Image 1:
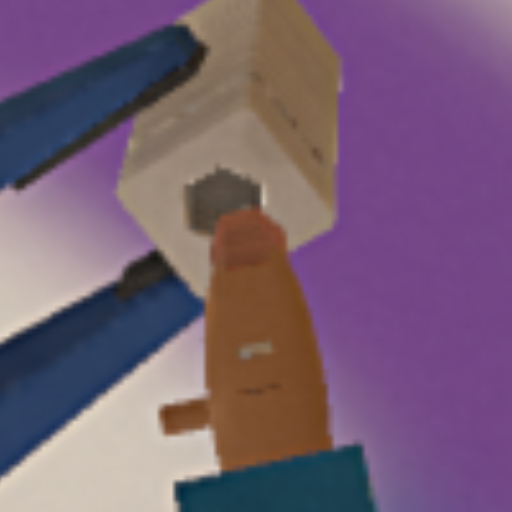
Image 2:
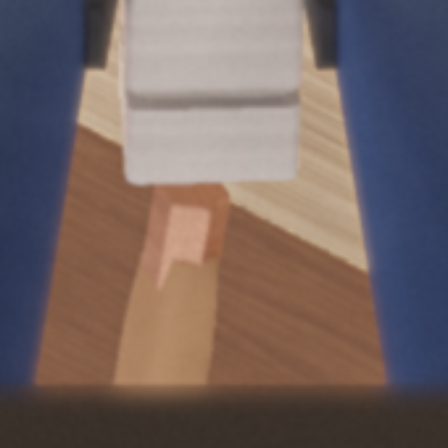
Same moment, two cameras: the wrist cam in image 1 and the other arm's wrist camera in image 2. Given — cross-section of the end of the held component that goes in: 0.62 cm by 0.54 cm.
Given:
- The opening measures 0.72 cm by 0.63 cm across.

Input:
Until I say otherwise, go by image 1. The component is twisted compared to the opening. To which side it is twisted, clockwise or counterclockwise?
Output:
Clockwise

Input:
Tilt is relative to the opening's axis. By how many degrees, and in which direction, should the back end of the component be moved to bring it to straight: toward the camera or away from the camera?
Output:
3°, toward the camera

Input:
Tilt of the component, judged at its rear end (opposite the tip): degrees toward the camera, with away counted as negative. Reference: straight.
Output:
-3°

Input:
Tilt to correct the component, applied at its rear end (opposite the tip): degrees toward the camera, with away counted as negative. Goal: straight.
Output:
3°

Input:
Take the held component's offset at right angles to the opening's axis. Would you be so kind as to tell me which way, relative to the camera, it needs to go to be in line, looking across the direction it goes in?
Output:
Away from the camera

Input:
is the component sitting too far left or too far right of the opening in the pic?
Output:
too far right

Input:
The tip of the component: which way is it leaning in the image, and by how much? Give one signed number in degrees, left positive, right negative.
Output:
8°
